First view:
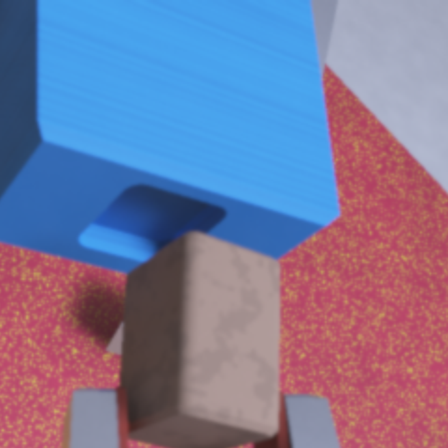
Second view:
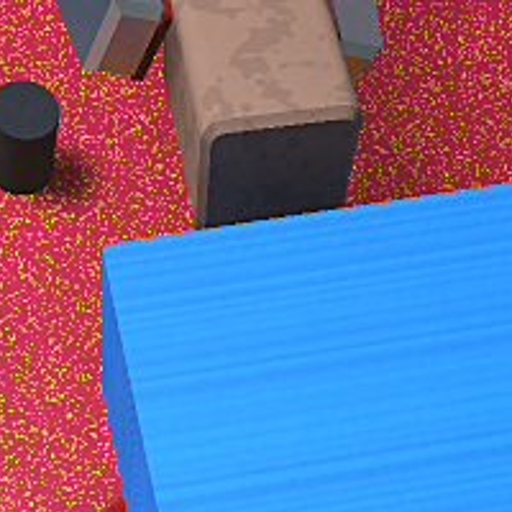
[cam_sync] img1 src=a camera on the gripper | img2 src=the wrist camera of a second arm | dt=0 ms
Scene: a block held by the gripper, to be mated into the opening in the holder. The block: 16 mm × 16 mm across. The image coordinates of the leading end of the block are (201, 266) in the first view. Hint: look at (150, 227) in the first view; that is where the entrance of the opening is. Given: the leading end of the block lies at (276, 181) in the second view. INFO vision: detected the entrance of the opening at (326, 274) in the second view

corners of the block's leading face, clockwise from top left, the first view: (128, 271), (190, 229), (278, 259), (209, 297)
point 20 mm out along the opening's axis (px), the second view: (282, 121)
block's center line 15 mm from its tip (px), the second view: (250, 76)
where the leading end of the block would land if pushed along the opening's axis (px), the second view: (295, 248)
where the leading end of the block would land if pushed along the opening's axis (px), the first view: (197, 214)

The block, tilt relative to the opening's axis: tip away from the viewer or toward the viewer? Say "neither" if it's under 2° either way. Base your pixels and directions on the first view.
toward

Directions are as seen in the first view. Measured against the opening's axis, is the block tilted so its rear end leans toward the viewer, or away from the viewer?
away

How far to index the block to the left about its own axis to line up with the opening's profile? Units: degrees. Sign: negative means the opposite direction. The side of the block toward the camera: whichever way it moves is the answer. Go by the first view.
+1

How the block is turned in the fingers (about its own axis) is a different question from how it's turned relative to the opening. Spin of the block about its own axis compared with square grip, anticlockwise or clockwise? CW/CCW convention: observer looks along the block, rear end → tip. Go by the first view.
clockwise

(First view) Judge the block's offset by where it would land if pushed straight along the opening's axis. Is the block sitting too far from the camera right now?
No

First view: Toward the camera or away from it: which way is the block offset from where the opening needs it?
Toward

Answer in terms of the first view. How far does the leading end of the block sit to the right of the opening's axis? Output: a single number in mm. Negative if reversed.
+7

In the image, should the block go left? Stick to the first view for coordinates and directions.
Yes

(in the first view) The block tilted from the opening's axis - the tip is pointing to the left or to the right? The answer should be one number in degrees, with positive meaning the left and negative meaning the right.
-6

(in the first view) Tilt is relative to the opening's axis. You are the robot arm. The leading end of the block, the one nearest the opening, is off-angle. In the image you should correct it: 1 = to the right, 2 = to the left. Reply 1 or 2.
2

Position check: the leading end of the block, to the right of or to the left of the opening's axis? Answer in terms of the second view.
left

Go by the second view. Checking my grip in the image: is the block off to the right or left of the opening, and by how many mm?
Left, 2 mm
